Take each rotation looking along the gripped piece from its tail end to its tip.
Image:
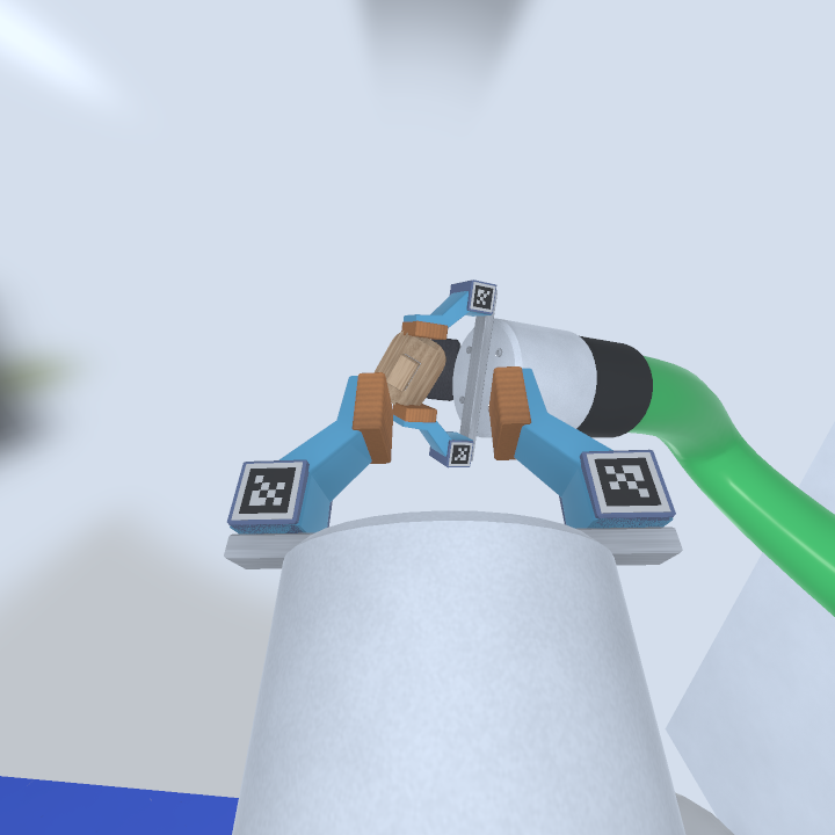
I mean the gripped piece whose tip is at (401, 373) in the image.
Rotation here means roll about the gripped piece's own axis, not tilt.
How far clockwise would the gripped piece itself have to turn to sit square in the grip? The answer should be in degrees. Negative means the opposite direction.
24
